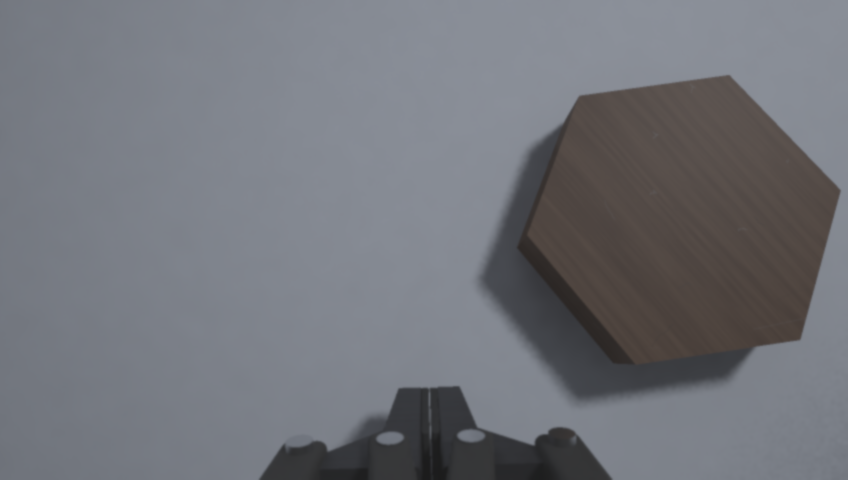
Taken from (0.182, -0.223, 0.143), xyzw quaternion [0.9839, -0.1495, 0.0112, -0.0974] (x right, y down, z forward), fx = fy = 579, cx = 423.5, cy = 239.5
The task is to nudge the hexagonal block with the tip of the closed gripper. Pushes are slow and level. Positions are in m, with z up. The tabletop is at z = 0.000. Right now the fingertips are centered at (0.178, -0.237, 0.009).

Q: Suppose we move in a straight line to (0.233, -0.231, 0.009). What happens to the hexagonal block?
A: It slides, and turns counterclockwise by about 15° (seen from above).

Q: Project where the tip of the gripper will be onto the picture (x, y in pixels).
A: (649, 324)

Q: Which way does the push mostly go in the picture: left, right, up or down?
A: right

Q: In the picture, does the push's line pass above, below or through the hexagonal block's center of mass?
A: Below it
